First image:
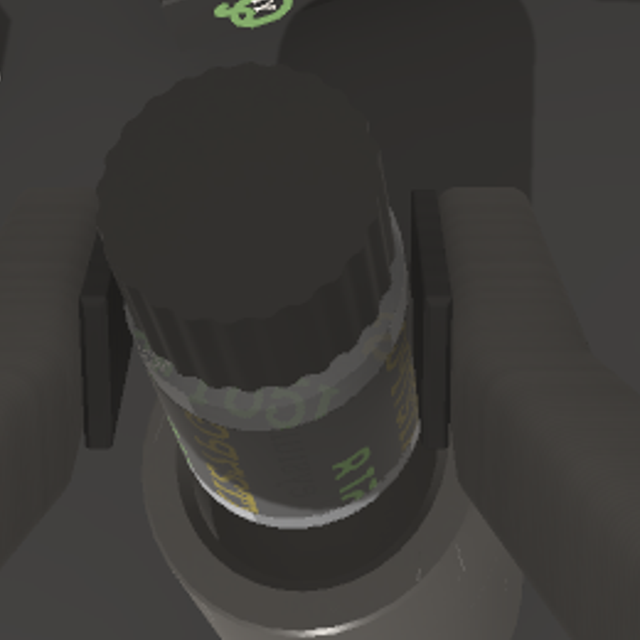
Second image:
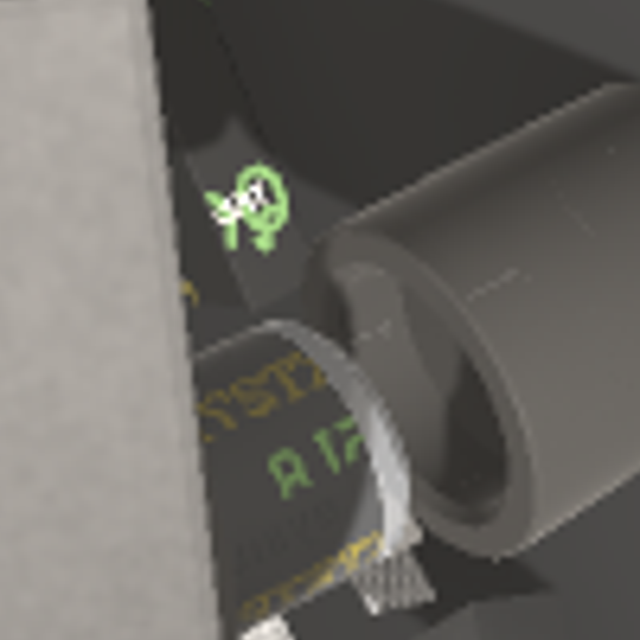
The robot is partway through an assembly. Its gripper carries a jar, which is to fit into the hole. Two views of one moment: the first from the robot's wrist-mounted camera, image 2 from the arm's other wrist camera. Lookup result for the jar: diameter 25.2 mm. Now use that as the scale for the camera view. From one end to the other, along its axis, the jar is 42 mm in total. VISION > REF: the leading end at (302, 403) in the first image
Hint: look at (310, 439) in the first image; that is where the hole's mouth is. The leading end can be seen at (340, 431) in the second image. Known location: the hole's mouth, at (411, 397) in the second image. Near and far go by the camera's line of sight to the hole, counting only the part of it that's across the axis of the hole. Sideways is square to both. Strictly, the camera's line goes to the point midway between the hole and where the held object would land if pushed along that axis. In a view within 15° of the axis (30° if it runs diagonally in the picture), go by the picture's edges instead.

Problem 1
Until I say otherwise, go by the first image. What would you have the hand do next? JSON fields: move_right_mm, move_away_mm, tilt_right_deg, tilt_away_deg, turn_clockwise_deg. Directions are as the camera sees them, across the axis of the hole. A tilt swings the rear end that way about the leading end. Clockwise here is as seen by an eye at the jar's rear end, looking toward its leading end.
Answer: {"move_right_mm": -0.8, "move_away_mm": 0.5, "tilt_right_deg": -4, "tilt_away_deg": 2, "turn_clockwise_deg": 0}
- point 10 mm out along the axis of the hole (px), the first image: (291, 398)
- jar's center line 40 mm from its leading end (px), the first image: (242, 196)
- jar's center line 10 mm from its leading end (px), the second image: (256, 474)
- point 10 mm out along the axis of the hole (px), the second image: (332, 444)
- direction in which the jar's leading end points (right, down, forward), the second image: [0.85, -0.44, 0.29]
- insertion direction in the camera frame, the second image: [0.83, -0.50, 0.24]
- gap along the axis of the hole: 9 mm
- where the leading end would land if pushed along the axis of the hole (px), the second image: (410, 390)
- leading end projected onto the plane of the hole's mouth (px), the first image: (319, 439)
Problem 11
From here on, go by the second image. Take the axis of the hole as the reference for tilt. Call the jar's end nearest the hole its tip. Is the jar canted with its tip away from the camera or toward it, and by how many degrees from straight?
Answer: Tip away from the camera, 2.8°
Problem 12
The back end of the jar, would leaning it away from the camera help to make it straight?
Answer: Yes
